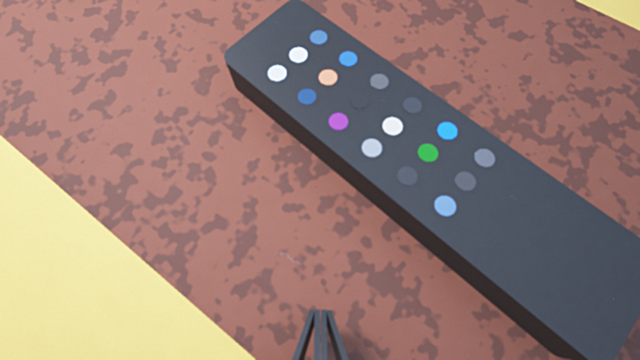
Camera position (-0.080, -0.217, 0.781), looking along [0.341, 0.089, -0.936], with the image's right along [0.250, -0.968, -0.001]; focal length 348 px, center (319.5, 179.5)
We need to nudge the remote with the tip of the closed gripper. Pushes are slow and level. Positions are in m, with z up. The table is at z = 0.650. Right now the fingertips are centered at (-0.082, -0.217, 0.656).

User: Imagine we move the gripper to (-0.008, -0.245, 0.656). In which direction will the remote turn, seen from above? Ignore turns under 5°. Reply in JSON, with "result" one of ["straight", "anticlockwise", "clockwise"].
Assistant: {"result": "anticlockwise"}
